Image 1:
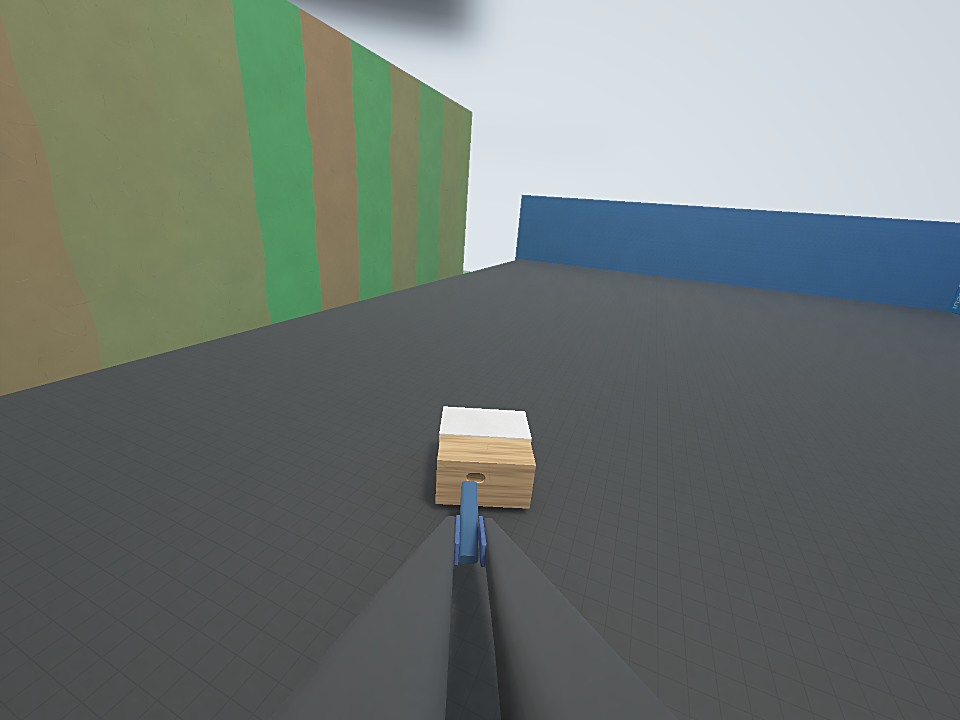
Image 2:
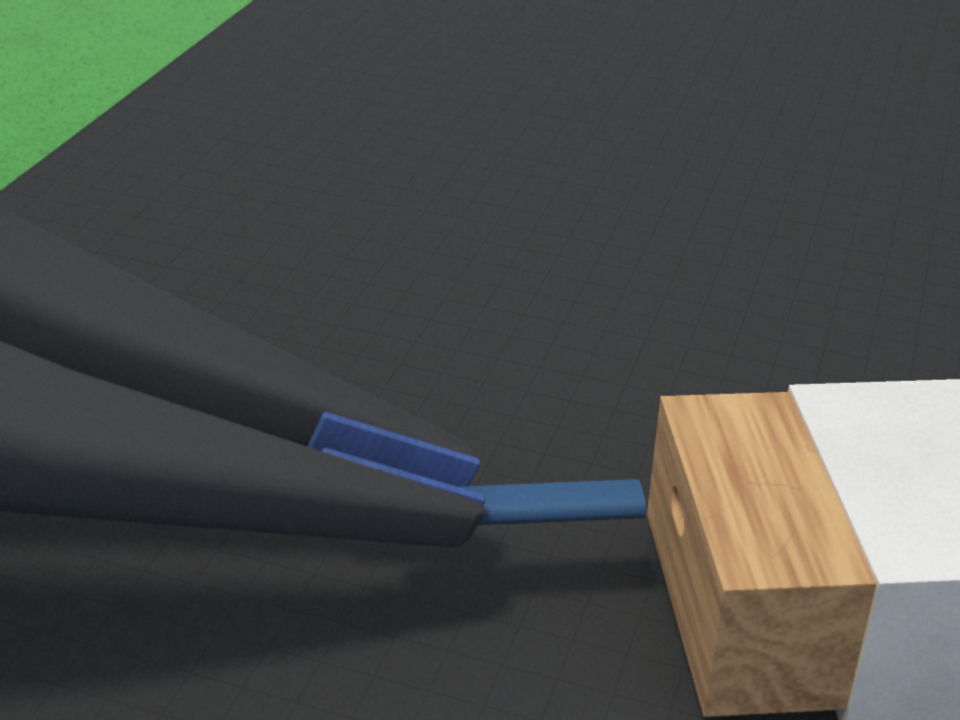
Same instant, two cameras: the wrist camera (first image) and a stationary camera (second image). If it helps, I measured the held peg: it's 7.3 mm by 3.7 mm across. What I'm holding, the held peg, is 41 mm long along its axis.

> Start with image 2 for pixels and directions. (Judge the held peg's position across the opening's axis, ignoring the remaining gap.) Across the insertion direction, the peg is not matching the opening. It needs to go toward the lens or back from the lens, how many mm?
Toward the lens, 2 mm.

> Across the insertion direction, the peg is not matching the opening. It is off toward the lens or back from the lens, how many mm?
Back from the lens, 2 mm.

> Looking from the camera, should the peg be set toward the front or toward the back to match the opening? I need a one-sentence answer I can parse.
It should be set toward the front.

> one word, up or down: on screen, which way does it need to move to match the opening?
down

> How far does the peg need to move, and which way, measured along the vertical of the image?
2 mm toward the bottom
